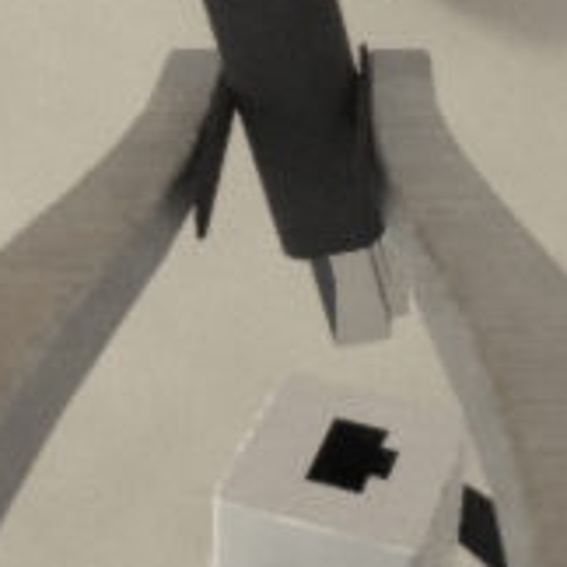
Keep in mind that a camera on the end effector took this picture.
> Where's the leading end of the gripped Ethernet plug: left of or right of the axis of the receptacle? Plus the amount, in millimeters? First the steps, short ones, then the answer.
Leading end at [363, 310], receptacle at [347, 454]
Gap along the axis ≈ 19.0 mm
Pushed straight in, it lands at [354, 441]
Its miss has a component of 6.0 px right
Scale that way ≈ 8.21 px/mm
Offset = 6.0 / 8.21 = 0.7 mm
So: 0.7 mm right
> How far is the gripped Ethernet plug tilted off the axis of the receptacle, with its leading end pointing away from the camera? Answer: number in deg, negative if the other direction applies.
9
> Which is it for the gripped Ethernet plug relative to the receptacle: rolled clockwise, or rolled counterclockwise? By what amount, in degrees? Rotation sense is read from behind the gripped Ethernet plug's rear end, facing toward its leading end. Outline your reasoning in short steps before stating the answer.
Across its leading end, its midline runs from [327, 316] to [400, 303]
Matched to the receptacle, that would run from [329, 309] to [399, 311]
So it's rolled about 17° counterclockwise
So: 17° counterclockwise
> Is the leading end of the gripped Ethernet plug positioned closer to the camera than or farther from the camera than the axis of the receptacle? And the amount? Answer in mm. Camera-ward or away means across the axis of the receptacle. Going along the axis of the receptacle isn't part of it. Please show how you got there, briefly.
Leading end at [363, 310], receptacle at [347, 454]
Gap along the axis ≈ 19.0 mm
Pushed straight in, it lands at [354, 441]
Its miss has a component of 13.7 px farther from the camera
Scale that way ≈ 5.49 px/mm
Offset = 13.7 / 5.49 = 2.5 mm
So: 2.5 mm farther
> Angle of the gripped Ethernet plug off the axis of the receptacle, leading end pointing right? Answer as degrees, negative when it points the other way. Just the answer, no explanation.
15
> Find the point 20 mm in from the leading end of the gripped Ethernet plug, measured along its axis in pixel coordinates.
[324, 176]
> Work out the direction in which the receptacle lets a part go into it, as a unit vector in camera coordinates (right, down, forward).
[-0.06, 0.93, 0.37]
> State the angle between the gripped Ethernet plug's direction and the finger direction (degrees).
77
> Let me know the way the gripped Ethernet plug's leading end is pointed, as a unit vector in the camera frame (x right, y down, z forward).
[0.21, 0.85, 0.48]
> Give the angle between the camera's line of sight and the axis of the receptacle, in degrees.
50
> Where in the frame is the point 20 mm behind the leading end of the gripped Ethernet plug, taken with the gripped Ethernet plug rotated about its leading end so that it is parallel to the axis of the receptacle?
[374, 159]
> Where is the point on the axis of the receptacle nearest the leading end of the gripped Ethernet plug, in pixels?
[356, 322]
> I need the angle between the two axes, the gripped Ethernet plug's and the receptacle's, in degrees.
18
